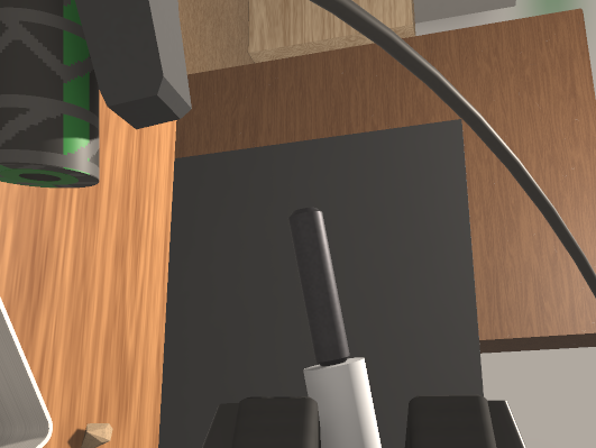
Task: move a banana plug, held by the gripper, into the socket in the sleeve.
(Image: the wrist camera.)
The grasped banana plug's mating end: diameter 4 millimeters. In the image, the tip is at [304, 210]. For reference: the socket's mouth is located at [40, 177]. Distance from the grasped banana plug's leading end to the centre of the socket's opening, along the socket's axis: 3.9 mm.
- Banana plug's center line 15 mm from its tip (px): [328, 338]
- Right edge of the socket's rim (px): [61, 178]
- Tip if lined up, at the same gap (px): [40, 211]
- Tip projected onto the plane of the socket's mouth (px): [303, 176]
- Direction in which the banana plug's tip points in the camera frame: [-0.19, -0.98, 0.02]
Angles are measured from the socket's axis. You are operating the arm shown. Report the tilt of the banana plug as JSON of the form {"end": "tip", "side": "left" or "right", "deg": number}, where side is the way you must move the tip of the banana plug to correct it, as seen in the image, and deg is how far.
{"end": "tip", "side": "right", "deg": 9.9}
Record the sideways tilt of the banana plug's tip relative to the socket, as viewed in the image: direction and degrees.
Left, 9.9°
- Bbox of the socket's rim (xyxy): [18, 172, 61, 181]
